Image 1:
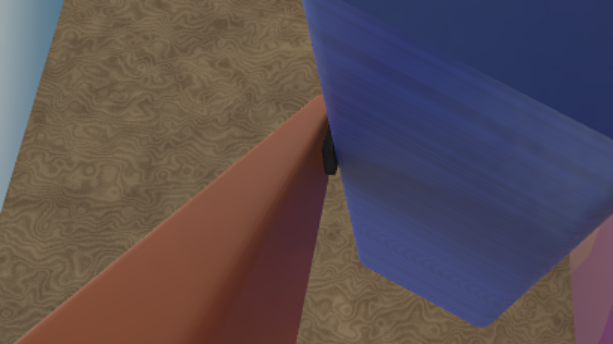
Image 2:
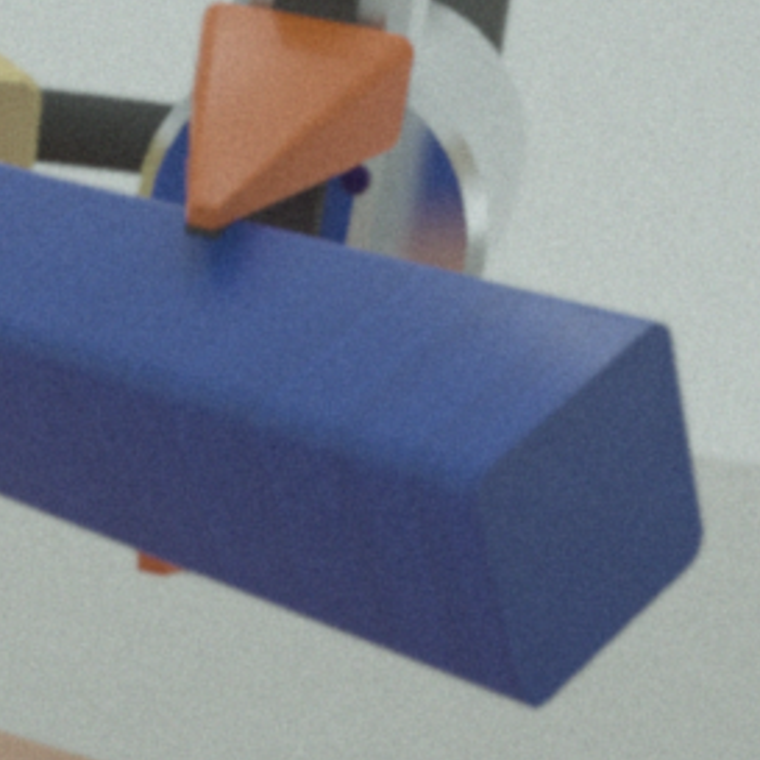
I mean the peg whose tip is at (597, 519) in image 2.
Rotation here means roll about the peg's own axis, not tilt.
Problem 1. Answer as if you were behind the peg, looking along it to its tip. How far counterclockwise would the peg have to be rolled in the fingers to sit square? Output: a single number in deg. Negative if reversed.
27
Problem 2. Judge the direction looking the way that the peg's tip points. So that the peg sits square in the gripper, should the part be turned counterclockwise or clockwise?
counterclockwise
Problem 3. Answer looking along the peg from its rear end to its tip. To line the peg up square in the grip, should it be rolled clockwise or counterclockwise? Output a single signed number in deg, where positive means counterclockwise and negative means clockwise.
27
